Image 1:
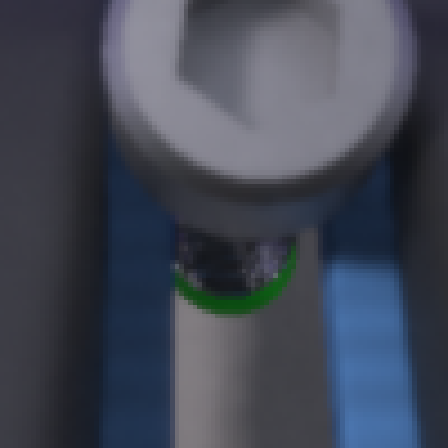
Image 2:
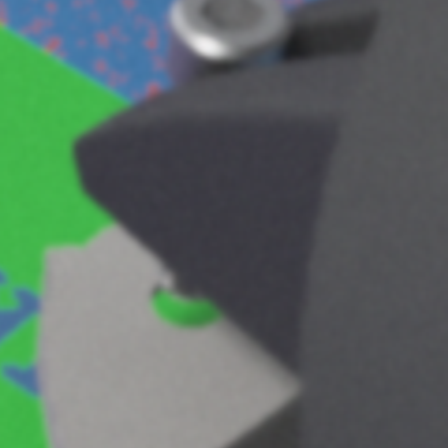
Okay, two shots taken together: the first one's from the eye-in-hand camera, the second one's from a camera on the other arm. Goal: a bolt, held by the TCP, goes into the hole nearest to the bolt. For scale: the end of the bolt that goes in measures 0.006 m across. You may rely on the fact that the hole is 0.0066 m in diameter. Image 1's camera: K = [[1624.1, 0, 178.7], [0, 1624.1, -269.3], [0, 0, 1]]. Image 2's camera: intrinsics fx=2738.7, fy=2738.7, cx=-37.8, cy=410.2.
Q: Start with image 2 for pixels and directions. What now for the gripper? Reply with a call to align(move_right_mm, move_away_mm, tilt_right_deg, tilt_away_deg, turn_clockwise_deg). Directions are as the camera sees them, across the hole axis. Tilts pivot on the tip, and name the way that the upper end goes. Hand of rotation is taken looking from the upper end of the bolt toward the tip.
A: align(0.0, 0.1, 0, 0, 0)
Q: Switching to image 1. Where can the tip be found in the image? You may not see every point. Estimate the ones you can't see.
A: (228, 233)
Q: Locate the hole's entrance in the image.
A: (229, 243)
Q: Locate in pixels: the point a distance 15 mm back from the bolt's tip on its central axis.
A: (241, 157)
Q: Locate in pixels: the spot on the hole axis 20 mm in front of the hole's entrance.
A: (243, 141)
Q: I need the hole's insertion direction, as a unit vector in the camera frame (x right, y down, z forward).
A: [0.00, 0.46, 0.89]
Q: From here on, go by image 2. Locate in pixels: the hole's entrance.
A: (188, 301)
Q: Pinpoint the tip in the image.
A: (191, 280)
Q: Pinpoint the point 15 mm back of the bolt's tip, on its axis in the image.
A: (210, 152)
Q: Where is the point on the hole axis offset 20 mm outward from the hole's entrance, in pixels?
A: (213, 131)
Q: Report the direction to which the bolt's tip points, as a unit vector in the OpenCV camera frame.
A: [-0.04, 0.66, 0.75]
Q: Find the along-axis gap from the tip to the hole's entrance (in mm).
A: 3
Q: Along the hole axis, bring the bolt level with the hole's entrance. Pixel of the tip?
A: (187, 301)
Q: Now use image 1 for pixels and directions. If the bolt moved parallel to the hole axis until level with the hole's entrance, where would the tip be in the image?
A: (227, 244)
